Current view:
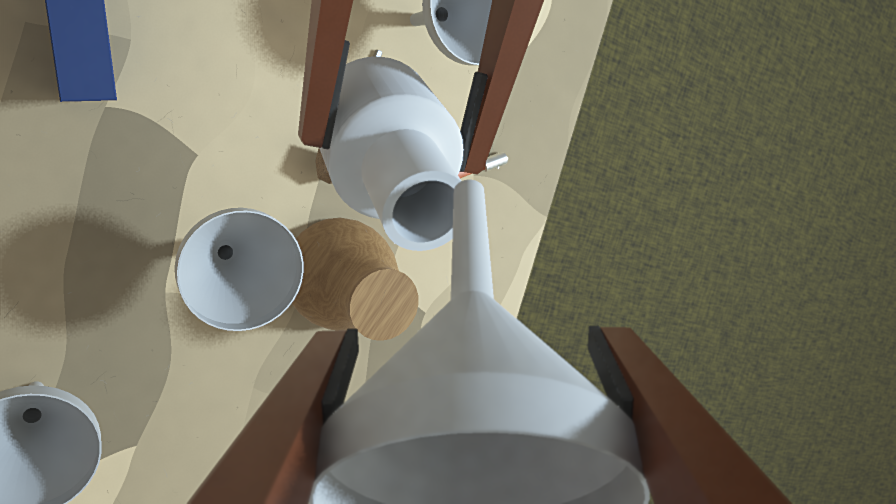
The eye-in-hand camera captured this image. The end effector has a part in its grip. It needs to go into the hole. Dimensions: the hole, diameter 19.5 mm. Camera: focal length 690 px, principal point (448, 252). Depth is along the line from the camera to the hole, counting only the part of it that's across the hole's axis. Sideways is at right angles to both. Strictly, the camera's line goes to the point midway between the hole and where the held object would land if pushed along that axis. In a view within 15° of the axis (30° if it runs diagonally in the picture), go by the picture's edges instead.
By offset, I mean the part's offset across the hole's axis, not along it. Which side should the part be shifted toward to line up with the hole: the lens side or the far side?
the far side

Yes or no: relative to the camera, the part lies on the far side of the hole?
No

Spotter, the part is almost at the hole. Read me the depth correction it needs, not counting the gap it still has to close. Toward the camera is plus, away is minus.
-2 mm

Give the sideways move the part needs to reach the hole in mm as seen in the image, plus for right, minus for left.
-13 mm

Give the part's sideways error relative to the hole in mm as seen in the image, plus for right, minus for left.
+13 mm

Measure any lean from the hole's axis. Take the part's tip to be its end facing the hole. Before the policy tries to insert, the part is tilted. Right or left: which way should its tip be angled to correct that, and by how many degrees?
Left, 22 degrees

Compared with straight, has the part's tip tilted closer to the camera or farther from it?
Closer to the camera.

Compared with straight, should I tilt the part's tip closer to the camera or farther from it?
Farther from the camera.

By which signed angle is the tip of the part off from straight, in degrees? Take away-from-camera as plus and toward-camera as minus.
-5°
